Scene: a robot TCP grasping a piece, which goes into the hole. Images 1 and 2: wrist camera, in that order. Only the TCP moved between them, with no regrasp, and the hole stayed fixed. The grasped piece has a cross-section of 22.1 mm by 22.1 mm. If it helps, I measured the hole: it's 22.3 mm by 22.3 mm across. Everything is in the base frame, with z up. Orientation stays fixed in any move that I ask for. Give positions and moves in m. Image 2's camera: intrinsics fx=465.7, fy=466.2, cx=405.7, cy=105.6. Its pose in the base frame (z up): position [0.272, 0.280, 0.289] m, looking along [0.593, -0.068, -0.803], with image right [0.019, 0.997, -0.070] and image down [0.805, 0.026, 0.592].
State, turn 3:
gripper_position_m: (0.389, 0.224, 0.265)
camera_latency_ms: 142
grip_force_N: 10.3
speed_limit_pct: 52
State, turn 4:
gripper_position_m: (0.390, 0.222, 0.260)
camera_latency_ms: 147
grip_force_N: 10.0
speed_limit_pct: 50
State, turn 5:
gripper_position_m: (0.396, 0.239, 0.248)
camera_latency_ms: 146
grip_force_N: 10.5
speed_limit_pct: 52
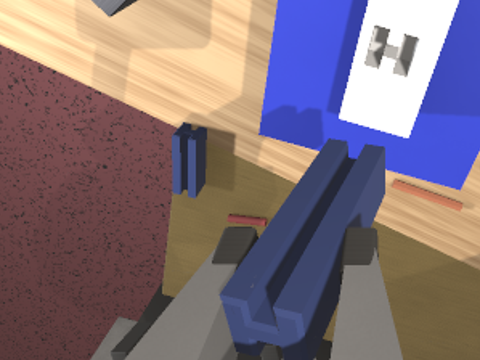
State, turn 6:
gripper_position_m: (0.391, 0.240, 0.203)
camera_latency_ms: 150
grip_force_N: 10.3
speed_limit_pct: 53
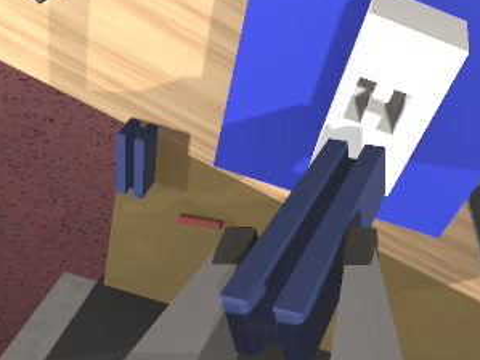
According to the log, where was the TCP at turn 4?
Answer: (0.390, 0.222, 0.260)
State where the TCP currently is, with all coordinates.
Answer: (0.391, 0.240, 0.203)
